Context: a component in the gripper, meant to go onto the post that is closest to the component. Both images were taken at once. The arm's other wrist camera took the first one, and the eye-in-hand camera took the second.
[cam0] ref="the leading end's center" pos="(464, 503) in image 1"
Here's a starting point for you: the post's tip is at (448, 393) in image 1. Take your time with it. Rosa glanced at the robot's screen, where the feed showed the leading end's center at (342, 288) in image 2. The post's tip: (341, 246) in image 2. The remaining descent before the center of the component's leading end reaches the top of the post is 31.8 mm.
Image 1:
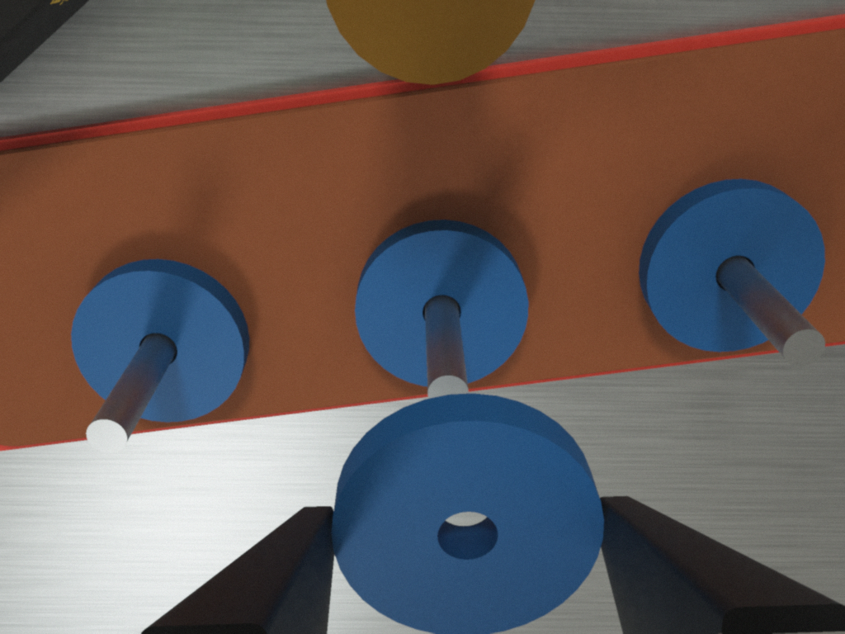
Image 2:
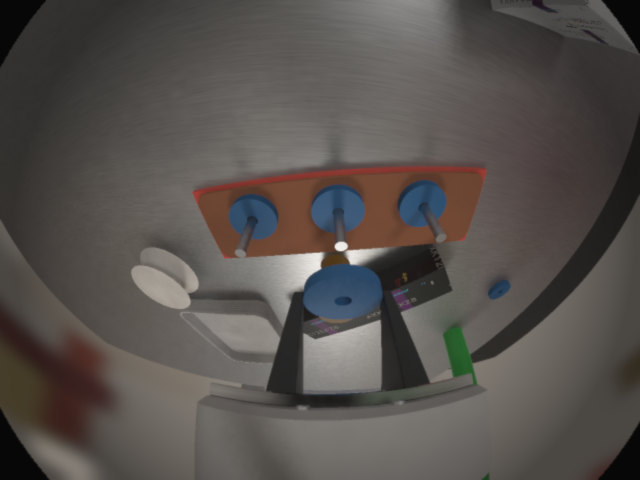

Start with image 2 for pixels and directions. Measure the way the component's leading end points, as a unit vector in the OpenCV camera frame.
[0.00, -0.66, 0.75]

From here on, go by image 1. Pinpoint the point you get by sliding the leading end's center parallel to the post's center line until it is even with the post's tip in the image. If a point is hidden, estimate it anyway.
(454, 395)

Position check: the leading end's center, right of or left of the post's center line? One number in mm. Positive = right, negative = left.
1.2

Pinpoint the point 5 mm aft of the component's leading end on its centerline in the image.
(466, 525)

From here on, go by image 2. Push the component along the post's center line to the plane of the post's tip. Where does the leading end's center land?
(339, 245)

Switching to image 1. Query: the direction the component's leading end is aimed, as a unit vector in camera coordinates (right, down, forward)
[-0.01, -0.43, 0.90]

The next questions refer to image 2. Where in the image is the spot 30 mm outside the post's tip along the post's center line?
(344, 286)

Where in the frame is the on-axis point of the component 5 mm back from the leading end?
(342, 297)

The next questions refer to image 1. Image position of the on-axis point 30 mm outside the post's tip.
(455, 493)

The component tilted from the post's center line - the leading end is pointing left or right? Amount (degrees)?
0 deg

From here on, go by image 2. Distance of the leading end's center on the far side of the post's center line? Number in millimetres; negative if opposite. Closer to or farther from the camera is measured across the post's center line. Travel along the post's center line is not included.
-0.6
